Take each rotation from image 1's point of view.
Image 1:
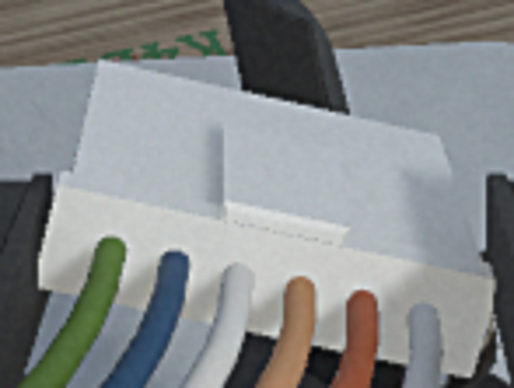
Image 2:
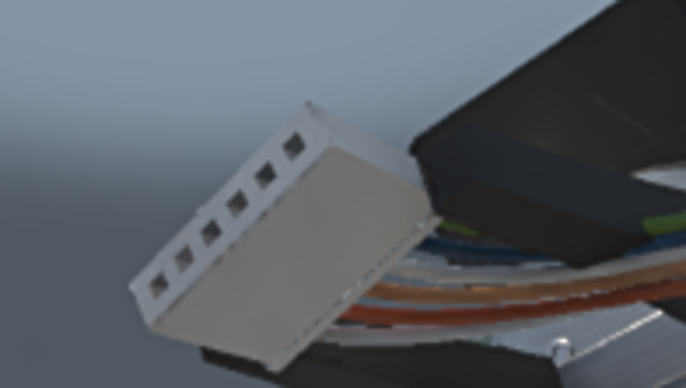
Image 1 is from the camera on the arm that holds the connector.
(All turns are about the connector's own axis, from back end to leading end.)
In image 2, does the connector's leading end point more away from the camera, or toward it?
Toward
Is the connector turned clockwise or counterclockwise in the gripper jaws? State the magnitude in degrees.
Clockwise, 15°
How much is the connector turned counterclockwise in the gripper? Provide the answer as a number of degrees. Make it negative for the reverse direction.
-15
